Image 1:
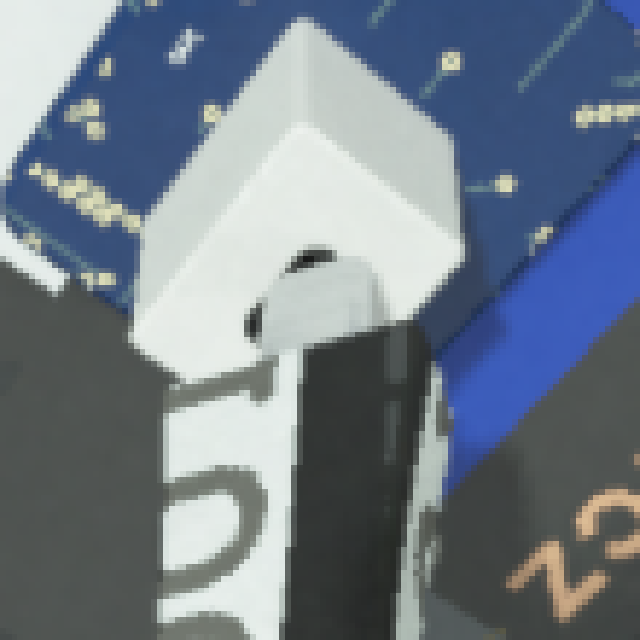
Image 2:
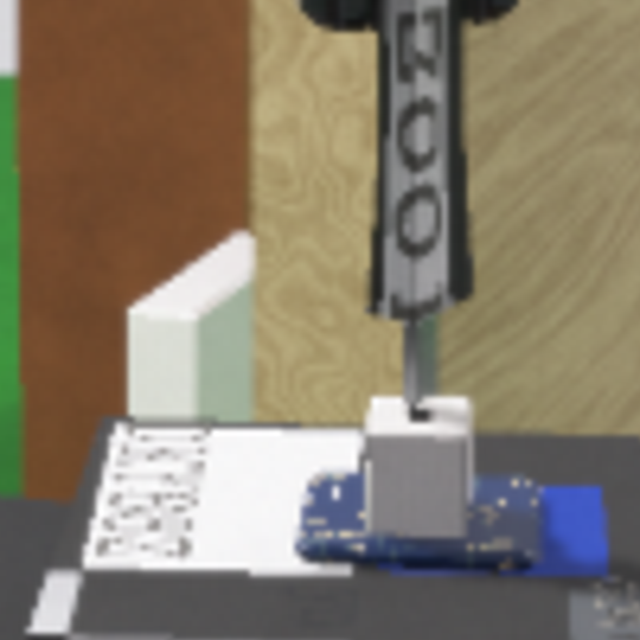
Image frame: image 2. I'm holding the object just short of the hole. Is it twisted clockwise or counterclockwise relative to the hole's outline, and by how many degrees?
Clockwise, 32 degrees.
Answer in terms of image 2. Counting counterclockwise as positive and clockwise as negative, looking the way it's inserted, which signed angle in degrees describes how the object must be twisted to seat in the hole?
32°
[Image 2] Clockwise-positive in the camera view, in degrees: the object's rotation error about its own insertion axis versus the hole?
32°
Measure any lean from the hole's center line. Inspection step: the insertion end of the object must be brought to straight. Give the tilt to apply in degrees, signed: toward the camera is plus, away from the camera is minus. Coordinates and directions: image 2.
4°
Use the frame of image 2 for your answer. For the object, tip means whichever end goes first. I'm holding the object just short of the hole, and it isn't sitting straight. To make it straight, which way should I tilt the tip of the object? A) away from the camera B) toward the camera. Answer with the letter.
B
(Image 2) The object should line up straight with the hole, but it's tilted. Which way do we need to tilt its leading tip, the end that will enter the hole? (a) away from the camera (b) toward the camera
b
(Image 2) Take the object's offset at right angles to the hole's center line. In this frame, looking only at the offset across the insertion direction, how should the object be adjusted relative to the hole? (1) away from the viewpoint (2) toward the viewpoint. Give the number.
2
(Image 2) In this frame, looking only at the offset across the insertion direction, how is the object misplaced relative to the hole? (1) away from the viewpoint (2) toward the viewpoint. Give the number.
1
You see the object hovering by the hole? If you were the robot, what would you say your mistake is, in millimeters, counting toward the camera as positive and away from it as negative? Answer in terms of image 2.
-3 mm
